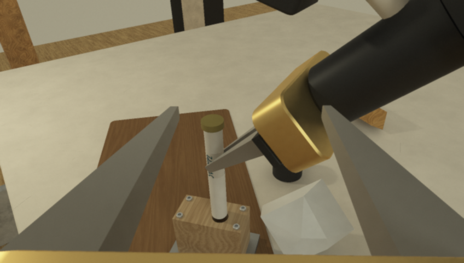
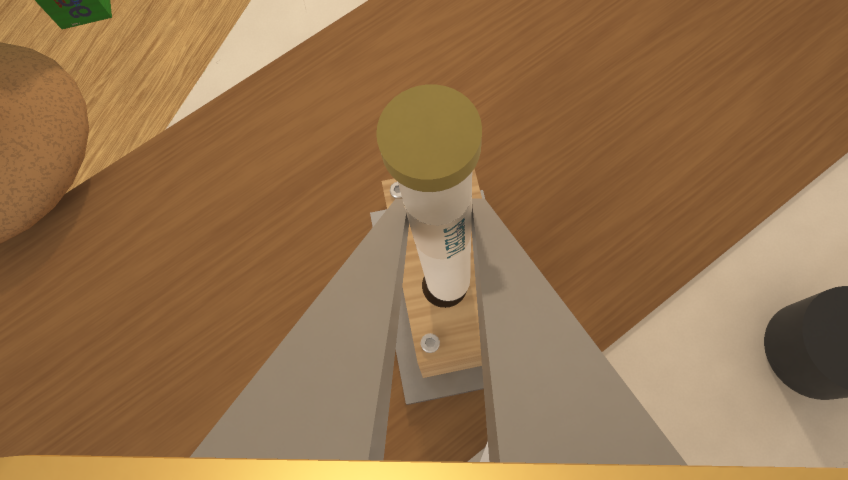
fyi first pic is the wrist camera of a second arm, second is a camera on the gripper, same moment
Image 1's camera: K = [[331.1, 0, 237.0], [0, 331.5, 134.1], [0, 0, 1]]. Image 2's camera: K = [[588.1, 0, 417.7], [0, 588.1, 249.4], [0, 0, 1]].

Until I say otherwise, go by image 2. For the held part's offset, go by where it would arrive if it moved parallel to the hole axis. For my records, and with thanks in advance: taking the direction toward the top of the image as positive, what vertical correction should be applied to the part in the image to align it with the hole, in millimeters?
-1 mm
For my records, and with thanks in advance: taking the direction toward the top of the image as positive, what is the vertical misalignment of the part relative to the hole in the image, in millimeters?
+1 mm
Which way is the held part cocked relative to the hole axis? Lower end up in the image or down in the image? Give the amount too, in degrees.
Up, 1 degree
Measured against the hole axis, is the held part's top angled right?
No
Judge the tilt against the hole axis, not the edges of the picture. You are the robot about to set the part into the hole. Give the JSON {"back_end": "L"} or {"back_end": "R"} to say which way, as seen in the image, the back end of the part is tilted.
{"back_end": "L"}
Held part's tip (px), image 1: (219, 213)
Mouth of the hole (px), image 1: (220, 216)
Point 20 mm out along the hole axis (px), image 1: (219, 201)
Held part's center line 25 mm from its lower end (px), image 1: (218, 195)
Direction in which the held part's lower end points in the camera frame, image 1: [0.02, 0.82, 0.58]
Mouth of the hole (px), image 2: (444, 285)
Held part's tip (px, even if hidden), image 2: (448, 279)
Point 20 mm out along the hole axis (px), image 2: (444, 269)
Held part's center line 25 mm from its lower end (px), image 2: (445, 260)
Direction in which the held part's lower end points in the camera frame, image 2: [0.08, 0.29, 0.95]
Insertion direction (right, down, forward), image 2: [0.04, 0.31, 0.95]
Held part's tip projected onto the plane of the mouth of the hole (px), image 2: (448, 281)
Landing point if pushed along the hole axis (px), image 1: (219, 215)
